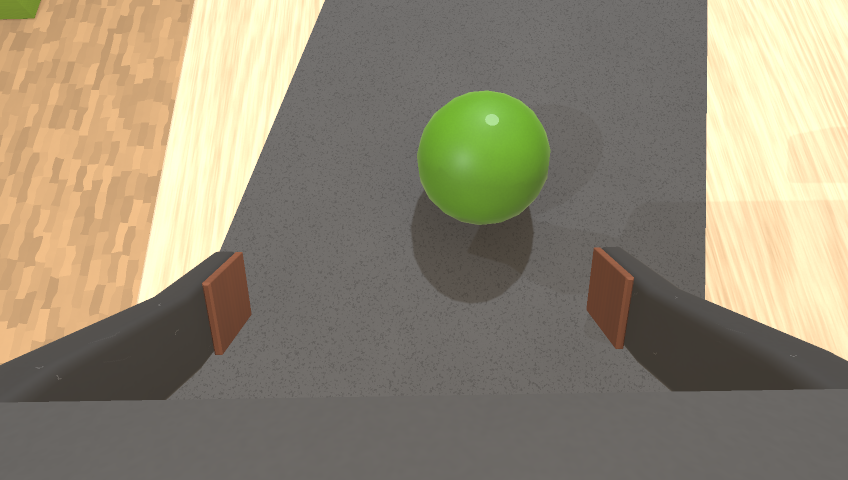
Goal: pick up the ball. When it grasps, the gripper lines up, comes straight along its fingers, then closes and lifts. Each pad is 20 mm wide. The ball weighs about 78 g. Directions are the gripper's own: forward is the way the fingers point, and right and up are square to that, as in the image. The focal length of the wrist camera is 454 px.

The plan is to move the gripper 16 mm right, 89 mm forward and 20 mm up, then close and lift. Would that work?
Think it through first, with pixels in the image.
Open fingertips: (345, 164) and (559, 161)
Their height above the table: 39 mm
Way in: clear.
The fingers overlap it by 22 mm from their tips.
Width at the pads: 58 mm
Once gripped, the pads press on it about 15° from head-on.
Weight: about 78 g
Center of mass: (482, 159)
The pads can hold that.
Answer: Yes.
